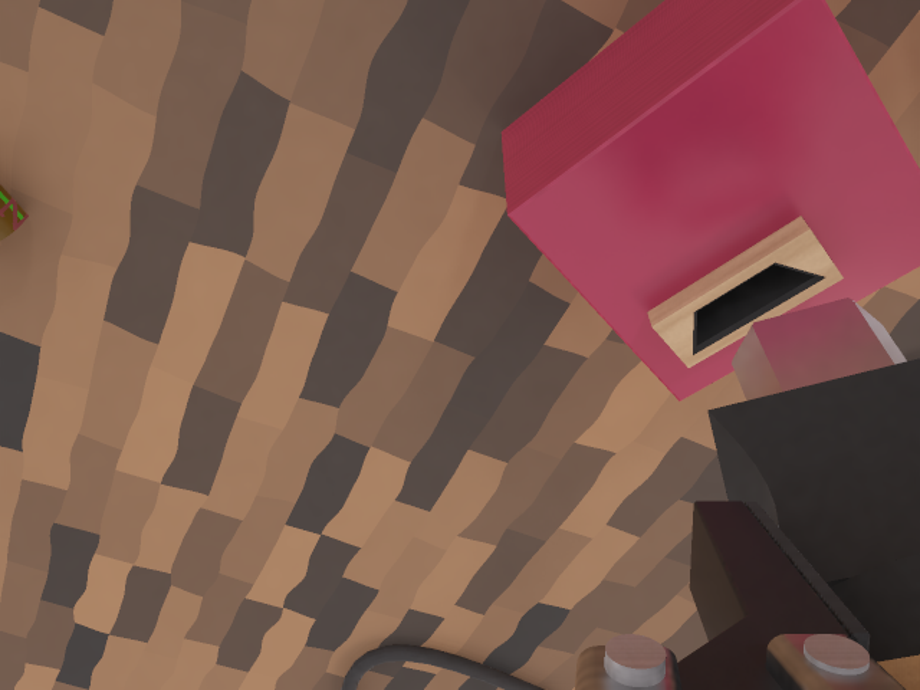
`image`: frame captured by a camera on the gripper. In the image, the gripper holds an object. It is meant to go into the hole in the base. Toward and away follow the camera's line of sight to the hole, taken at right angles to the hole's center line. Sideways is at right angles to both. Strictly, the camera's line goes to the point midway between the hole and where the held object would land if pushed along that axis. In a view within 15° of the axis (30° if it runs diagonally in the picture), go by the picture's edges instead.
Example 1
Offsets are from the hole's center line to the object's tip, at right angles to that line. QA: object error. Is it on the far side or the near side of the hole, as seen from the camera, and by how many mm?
Near side, 3.7 mm

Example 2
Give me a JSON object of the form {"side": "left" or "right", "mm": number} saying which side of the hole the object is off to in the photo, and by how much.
{"side": "right", "mm": 6.5}

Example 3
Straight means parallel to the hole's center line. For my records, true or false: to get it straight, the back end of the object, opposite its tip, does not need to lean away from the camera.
True

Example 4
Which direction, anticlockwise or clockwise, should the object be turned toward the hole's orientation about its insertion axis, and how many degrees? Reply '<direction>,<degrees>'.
anticlockwise,21
